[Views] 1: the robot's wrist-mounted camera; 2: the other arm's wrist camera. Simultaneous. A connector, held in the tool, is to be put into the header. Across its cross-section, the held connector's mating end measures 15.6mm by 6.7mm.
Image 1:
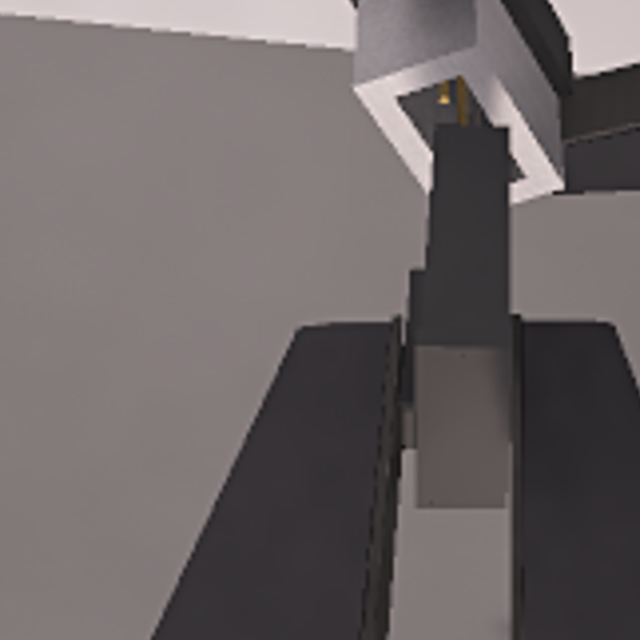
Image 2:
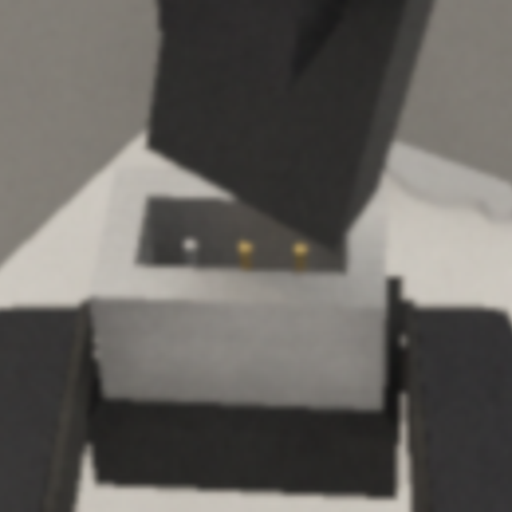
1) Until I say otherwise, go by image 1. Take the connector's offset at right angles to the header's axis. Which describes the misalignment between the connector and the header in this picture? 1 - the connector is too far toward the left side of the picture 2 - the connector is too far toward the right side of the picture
2

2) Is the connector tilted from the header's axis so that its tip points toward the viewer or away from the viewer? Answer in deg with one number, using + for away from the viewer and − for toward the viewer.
10.1

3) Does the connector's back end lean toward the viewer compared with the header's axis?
yes

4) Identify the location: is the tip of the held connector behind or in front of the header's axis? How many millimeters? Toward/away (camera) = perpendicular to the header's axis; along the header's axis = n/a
in front, 2 mm

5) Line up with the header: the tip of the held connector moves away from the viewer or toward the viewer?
away

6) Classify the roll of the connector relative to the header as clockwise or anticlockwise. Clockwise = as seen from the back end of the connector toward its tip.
clockwise

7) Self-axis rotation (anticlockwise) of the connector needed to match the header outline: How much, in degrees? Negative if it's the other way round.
25.1
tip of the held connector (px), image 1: (471, 191)
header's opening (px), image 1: (462, 139)
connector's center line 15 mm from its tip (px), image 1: (467, 305)
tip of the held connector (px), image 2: (261, 172)
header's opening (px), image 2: (244, 233)
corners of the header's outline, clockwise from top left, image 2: (146, 195), (351, 202), (347, 274), (133, 266)
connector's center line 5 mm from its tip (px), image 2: (271, 126)
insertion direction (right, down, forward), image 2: [0.01, 0.78, 0.62]
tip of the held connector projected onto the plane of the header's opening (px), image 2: (264, 250)
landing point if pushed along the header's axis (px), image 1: (469, 123)
